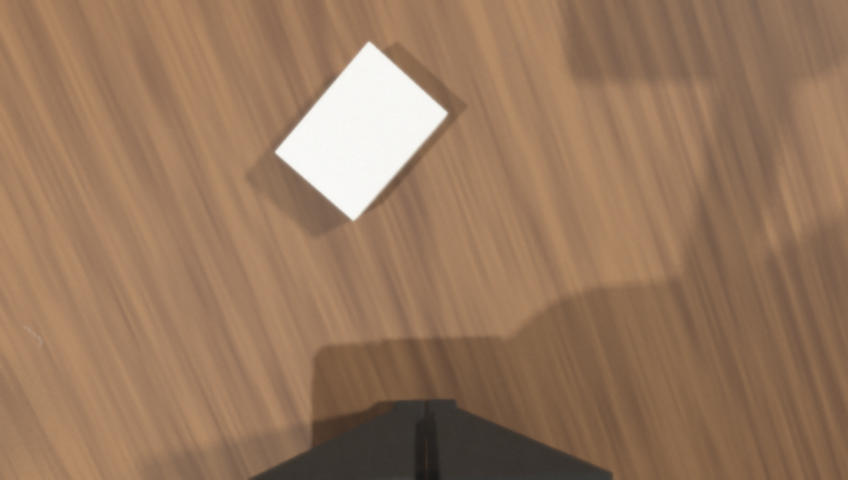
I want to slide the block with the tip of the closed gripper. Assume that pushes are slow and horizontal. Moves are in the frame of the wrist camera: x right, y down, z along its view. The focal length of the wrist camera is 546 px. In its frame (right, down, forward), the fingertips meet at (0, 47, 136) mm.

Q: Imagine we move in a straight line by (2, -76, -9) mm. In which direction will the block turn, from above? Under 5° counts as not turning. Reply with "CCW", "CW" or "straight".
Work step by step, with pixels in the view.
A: The push goes from (425, 429) to (432, 117).
In the view, it goes mostly up.
The center of mass is at (364, 135).
The push's line passes right of the center of mass.
Pushing up, right of the center of mass, turns it counterclockwise.
Answer: CCW
